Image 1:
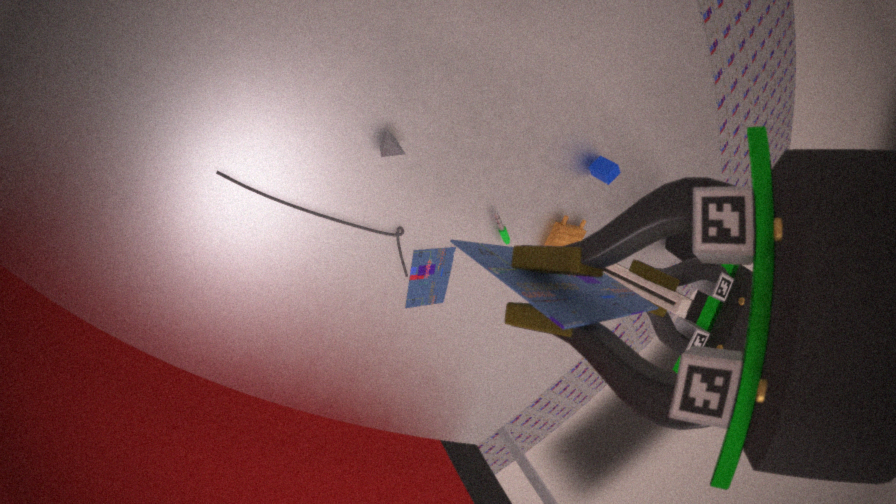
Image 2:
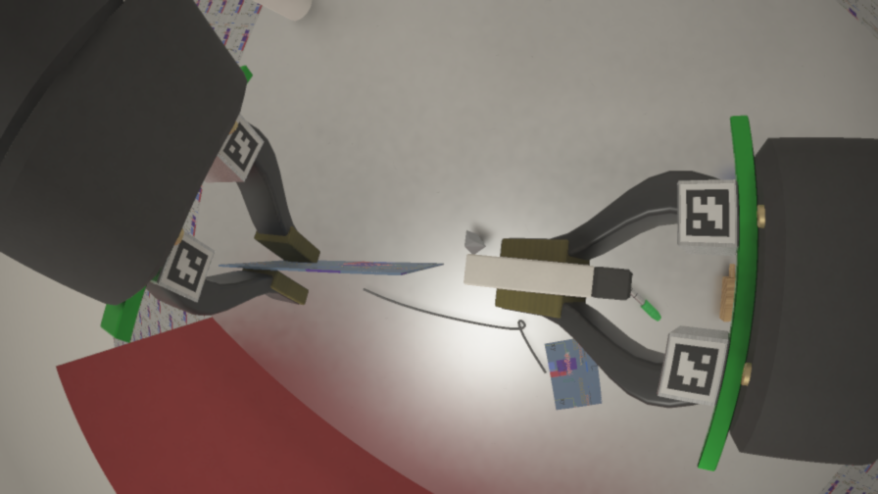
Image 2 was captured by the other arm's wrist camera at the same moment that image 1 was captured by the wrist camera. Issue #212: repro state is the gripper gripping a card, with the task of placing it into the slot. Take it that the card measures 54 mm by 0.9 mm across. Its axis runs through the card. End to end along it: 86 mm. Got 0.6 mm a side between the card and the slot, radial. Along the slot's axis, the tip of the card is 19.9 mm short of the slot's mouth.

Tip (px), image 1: (614, 280)
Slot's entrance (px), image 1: (630, 282)
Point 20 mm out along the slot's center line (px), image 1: (618, 279)
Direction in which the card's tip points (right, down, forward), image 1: [0.77, 0.07, 0.63]
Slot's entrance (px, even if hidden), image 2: (478, 270)
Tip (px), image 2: (426, 268)
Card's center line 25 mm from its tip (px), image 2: (368, 266)
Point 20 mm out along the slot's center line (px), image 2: (425, 264)
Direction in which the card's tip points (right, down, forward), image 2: [0.97, 0.00, -0.26]
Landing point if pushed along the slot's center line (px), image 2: (478, 273)
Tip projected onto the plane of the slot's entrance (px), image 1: (626, 282)

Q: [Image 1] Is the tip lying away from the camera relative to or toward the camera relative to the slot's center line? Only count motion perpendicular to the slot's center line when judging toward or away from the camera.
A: Away

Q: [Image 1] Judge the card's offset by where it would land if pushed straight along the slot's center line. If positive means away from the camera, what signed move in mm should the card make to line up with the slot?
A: -2.4 mm

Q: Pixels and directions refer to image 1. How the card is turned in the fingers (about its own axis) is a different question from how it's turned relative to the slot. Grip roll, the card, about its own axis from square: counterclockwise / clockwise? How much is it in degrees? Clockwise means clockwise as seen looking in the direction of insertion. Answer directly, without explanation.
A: Clockwise, 25 degrees

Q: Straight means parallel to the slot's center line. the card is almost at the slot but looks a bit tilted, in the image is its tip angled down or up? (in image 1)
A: its tip is angled up.

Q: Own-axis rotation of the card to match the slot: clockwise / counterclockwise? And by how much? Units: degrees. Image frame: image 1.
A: Counterclockwise, 5 degrees

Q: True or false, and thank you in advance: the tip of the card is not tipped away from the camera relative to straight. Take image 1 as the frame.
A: True
